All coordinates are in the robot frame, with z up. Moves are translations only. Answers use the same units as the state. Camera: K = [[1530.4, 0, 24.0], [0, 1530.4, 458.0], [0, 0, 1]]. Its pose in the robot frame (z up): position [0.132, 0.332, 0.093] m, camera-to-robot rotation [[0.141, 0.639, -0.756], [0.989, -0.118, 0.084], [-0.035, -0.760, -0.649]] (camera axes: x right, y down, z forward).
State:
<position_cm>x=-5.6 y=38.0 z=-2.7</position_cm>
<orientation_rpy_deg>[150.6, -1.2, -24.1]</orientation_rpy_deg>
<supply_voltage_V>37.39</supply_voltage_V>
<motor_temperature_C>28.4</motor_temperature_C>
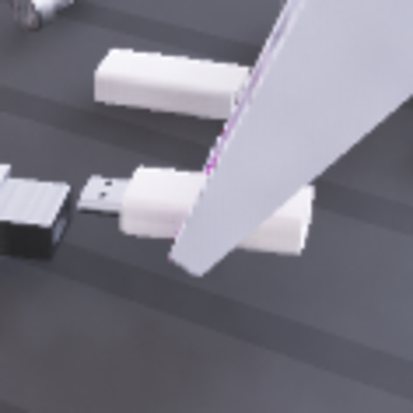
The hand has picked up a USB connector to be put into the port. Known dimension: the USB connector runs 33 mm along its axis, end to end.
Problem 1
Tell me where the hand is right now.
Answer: x=-5.6 y=38.0 z=-2.7

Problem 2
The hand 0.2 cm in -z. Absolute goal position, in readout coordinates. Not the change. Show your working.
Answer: Now at x=-5.6 y=38.0 z=-2.7
Move by x=0.0 y=0.0 z=-0.2
x: -5.6 + 0.0 = -5.6
y: 38.0 + 0.0 = 38.0
z: -2.7 - 0.2 = -2.9
Final answer: x=-5.6 y=38.0 z=-2.9
